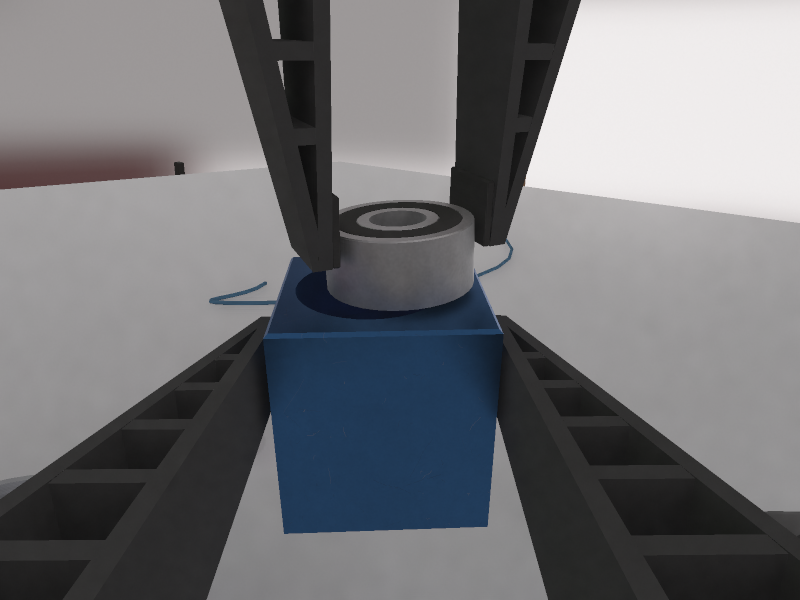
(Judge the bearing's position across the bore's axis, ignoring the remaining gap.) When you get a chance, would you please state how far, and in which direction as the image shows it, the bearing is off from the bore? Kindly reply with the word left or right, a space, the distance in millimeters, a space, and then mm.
right 7.1 mm
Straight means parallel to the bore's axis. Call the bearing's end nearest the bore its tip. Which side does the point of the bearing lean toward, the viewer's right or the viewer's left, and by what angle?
The viewer's right, 2°
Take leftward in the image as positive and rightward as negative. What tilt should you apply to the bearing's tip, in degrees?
2°
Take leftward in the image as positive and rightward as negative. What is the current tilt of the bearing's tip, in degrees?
-2°
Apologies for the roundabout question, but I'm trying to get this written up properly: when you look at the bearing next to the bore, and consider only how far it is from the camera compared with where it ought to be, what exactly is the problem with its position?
It's too far from the camera
